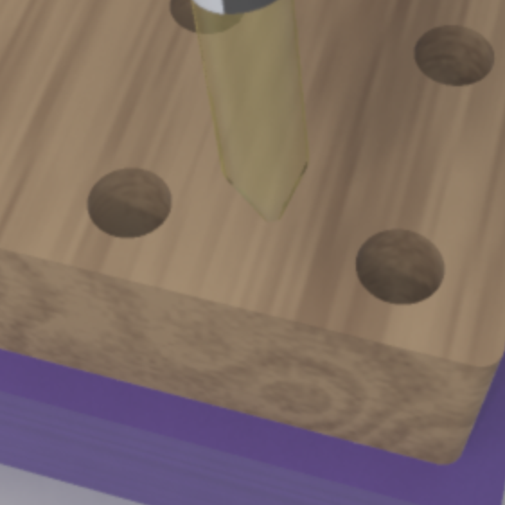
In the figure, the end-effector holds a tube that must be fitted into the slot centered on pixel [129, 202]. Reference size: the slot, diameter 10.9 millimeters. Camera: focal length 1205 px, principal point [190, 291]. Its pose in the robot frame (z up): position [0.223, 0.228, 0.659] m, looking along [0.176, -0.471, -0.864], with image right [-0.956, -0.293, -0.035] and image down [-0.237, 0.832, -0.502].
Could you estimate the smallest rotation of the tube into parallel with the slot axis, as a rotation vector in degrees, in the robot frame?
[-7, -9, 0]

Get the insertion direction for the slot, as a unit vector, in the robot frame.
[0.00, 0.00, -1.00]

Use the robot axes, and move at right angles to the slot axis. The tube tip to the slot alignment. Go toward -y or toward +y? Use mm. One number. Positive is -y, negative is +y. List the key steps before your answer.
Move to the right ≈ -16.4 mm, along [-0.94, -0.34, 0.00]
Move further from the camera ≈ 16.6 mm, along [0.34, -0.94, 0.00]
y: -16.4 × -0.34 + 16.6 × -0.94 = -10.0 mm
So: 10.0

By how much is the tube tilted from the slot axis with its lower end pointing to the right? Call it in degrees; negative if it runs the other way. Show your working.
Lower end at [272, 214]
20 mm back along its center line: [252, 69]
If it were straight, that would be at [277, 92]
The difference has a component of 22.4 px to the left
At about 10.87 px/mm, that's 22.4 / 10.87 = 2.1 mm
Its top leans asin(2.1 / 20) = 6° that way, so its lower end points to the right
So: 6

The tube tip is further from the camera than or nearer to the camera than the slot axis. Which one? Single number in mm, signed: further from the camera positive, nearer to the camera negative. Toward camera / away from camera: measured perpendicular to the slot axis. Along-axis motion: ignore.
-16.6

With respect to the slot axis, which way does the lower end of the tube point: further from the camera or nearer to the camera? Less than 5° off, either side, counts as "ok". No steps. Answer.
nearer

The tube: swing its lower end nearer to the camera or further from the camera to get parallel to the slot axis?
further

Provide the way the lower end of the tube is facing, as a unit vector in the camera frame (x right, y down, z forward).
[0.14, 0.62, 0.77]

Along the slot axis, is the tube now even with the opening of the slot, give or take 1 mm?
no

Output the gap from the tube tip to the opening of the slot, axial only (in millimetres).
20.4

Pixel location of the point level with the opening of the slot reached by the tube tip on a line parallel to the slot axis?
[268, 308]
